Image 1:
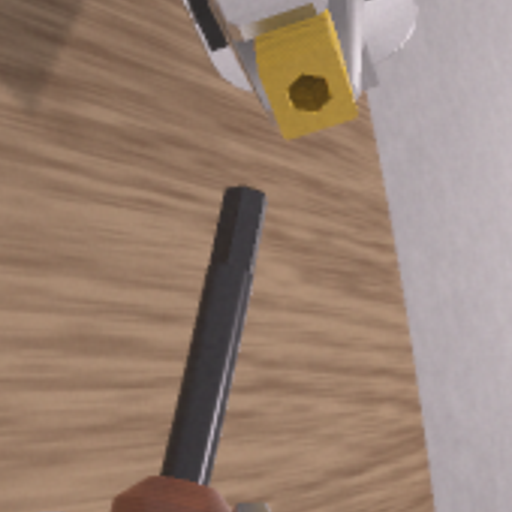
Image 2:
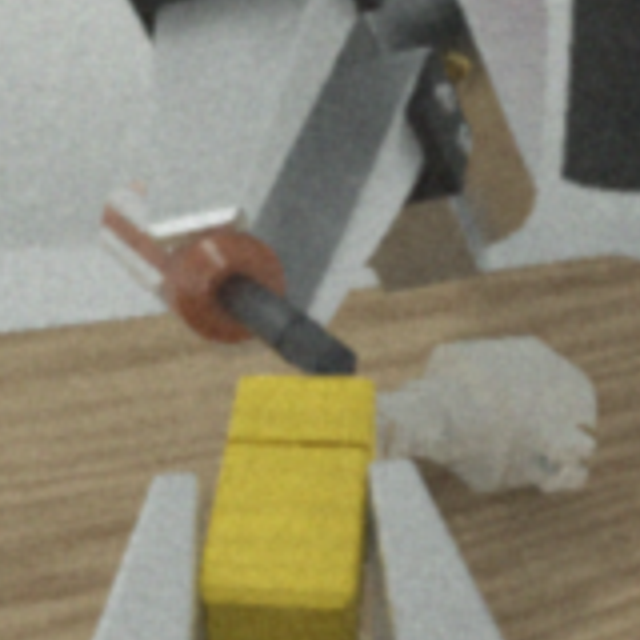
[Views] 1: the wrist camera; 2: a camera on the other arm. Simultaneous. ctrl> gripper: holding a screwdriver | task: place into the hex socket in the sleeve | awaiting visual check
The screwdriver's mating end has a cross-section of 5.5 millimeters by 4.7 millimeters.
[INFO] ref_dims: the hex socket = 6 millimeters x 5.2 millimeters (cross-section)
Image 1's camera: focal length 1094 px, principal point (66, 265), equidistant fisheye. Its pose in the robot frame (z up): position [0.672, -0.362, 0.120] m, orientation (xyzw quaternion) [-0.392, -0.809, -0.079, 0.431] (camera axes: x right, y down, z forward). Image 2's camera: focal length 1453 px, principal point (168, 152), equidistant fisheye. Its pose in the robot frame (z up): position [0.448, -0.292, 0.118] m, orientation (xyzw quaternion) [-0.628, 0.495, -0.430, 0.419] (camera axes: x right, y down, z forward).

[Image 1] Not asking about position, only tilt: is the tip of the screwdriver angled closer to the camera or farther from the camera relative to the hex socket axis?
closer

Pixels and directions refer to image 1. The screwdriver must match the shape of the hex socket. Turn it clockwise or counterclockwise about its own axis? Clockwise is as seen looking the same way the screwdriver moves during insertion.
counterclockwise

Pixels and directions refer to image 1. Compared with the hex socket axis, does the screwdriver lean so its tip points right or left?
right

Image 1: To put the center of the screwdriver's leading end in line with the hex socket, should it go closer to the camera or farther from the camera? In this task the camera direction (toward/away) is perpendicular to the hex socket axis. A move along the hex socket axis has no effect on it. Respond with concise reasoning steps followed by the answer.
Image 1: tip at (246, 193), hex socket at (309, 94)
Image 2: tip at (335, 366), hex socket at (308, 424)
Let g be the gap along the axis, d the offset away from image 1's camera, and s the offset to the right in image 1
s ≈ -9.2 mm
In image 1 it looks 10.0 mm out along the axis: 0.49 g + 0.87 d + 0.06 s = 10.0
In image 2 it looks 6.0 mm out along the axis: 0.67 g - 0.25 d + 0.69 s = 6.0
Solving: g = 19.0 mm, d = 1.4 mm
So: closer

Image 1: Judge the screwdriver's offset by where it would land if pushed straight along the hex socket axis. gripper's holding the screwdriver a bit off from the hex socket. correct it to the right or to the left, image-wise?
to the right

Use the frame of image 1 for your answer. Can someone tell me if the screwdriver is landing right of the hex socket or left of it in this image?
It's landing left of it.
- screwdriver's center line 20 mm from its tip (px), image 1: (212, 357)
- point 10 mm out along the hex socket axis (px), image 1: (316, 134)
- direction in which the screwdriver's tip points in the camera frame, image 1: [0.24, -0.92, 0.31]
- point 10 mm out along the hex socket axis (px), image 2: (319, 350)
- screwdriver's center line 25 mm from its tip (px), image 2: (261, 311)
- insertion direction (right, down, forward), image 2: [-0.17, 0.52, -0.84]
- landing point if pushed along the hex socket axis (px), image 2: (318, 502)
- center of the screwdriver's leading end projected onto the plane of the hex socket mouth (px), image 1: (240, 112)

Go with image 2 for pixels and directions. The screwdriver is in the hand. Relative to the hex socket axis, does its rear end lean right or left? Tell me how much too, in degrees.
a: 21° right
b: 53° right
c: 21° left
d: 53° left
c

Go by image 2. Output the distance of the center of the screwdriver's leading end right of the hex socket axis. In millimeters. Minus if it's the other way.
1.7

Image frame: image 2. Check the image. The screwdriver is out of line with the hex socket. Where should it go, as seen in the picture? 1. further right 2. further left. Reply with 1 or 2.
2
